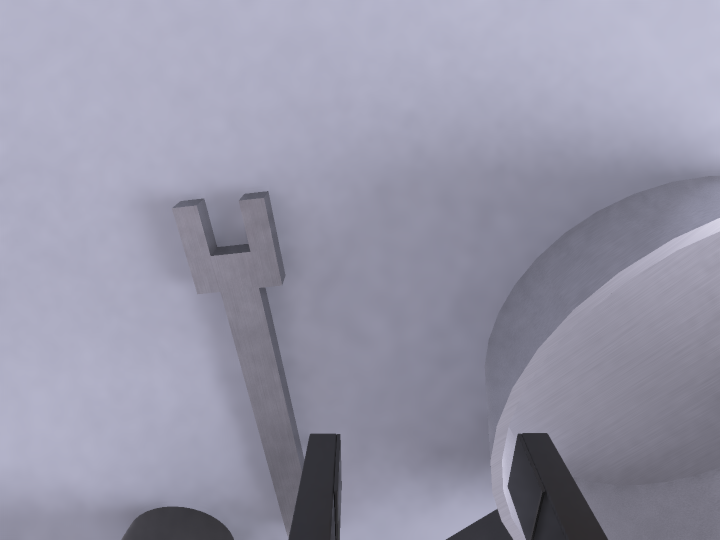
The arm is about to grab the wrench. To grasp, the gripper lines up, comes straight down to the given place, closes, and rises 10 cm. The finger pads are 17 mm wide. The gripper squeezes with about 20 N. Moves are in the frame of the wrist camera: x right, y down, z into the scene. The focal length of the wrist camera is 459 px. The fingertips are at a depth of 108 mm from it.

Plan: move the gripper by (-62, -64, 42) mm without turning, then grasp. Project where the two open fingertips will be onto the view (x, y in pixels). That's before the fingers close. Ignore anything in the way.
(155, 211) and (277, 211)

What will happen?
It's held firmly, and lifts cleanly.
